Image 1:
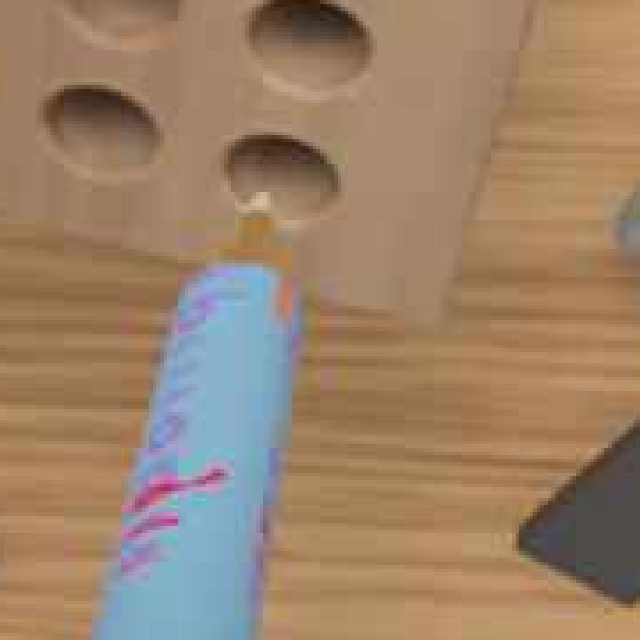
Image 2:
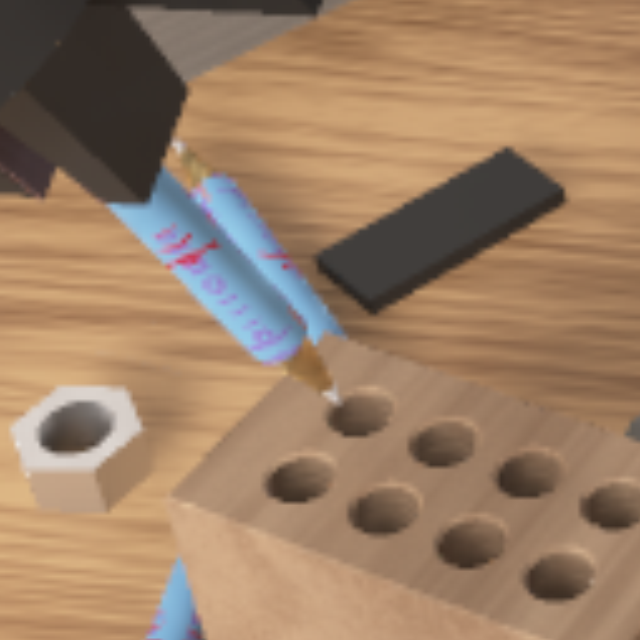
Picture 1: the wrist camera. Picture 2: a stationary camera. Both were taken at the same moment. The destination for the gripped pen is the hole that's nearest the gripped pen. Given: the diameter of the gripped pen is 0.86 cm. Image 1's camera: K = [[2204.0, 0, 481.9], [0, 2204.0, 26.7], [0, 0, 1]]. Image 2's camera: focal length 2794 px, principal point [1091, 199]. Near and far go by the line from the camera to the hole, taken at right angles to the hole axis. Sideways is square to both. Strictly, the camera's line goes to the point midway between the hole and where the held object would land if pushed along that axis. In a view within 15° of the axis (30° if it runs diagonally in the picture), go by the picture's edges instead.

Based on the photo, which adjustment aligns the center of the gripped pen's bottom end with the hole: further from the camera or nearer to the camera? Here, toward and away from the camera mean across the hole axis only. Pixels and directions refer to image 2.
Further

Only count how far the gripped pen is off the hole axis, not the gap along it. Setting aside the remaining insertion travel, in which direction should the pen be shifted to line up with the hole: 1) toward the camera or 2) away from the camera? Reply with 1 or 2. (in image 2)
2

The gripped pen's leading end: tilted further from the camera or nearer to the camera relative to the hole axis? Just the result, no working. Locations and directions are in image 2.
Further

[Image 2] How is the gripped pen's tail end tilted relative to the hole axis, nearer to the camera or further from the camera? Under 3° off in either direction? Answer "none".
Nearer

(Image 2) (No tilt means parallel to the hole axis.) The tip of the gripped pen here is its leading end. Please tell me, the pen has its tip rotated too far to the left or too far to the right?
Too far to the right.

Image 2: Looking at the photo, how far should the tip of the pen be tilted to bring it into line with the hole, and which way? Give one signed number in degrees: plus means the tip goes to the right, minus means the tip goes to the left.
-18°
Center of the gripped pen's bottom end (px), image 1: [263, 196]
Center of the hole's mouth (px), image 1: [279, 182]
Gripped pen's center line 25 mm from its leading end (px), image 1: [231, 358]
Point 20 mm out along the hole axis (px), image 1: [216, 372]
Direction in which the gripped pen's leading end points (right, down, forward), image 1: [-0.01, -0.35, 0.94]
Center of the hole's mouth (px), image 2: [361, 411]
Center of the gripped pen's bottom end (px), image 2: [340, 401]
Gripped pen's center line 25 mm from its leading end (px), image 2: [260, 317]
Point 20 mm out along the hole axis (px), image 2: [338, 311]
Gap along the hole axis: 0.0059 m
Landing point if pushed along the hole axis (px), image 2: [347, 430]
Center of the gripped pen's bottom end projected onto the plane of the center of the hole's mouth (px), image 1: [281, 143]
